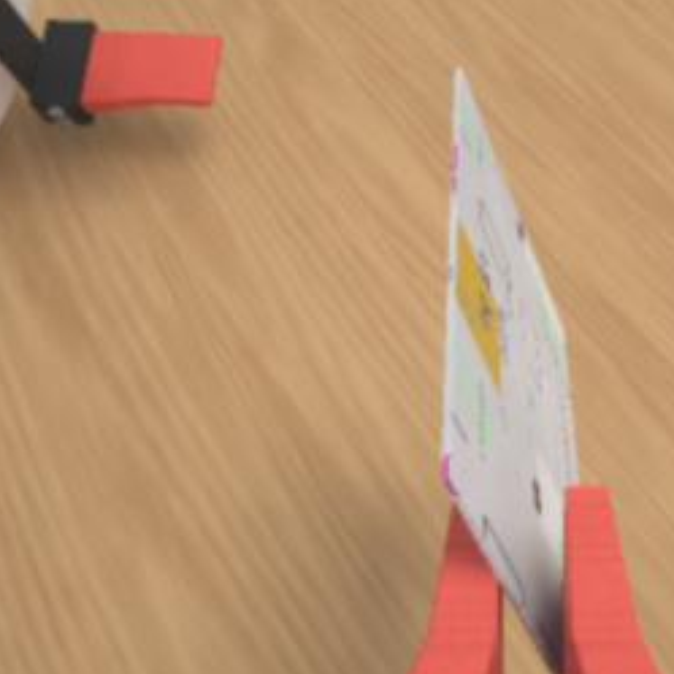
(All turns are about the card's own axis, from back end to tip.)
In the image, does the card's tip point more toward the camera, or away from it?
Away
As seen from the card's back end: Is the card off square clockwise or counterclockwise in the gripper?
Counterclockwise
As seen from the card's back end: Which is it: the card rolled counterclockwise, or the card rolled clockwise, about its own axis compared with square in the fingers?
Counterclockwise
